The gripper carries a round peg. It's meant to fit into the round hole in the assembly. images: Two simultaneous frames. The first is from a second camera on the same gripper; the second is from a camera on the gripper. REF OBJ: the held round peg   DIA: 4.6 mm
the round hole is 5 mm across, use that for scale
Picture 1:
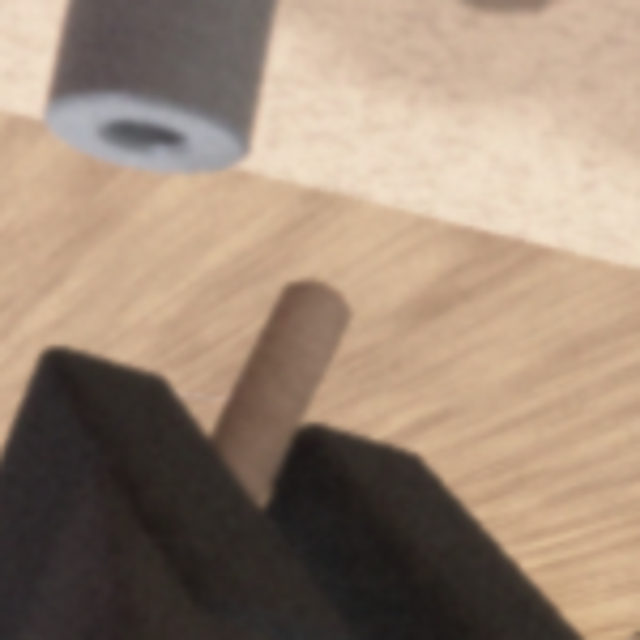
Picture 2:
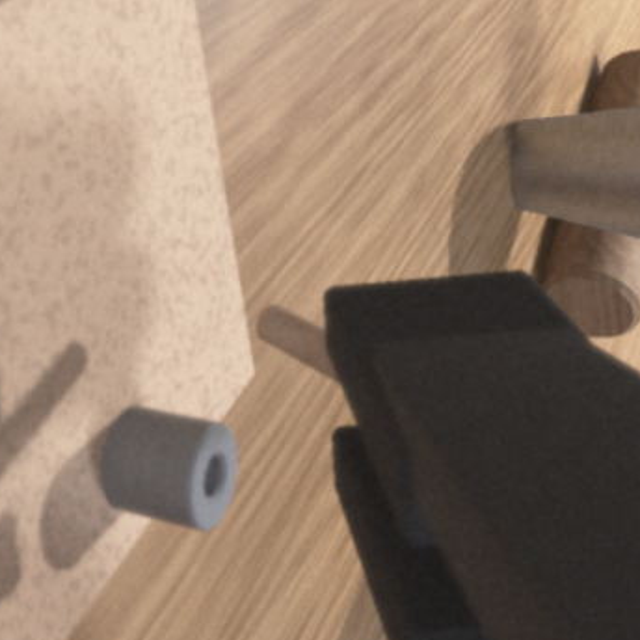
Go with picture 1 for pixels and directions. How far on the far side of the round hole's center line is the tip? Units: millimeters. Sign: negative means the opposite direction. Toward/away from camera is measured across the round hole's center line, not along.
14.6

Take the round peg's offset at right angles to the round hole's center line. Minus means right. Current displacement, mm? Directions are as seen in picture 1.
-12.2 mm

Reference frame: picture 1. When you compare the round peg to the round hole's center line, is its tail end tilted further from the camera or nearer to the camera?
nearer

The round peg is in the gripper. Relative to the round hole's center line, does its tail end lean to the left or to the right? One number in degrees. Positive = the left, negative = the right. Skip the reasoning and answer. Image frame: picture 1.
14

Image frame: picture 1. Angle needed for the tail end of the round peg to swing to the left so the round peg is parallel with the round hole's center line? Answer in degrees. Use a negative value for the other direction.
-14

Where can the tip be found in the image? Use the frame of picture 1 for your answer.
(321, 295)

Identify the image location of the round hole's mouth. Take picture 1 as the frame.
(144, 138)

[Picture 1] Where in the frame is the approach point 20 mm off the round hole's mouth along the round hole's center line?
(83, 449)

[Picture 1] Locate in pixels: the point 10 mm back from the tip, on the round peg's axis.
(260, 417)

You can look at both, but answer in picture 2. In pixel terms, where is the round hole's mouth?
(215, 477)

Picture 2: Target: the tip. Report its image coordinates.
(263, 318)

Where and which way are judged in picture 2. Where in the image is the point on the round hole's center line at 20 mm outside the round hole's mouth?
(380, 514)

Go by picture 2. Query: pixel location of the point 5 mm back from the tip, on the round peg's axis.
(299, 338)

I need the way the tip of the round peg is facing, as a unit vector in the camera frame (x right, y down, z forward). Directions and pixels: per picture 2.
[-0.76, -0.37, 0.54]

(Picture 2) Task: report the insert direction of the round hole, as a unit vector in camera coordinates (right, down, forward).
[-0.84, -0.04, 0.54]

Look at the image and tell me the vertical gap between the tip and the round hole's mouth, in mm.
3.4 mm

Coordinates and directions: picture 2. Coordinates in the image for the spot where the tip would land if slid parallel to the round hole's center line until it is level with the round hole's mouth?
(237, 314)

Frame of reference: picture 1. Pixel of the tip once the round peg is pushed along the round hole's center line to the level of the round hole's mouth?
(329, 246)

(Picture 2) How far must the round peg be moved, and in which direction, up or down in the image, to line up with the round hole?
19.0 mm down

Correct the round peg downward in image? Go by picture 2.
Yes
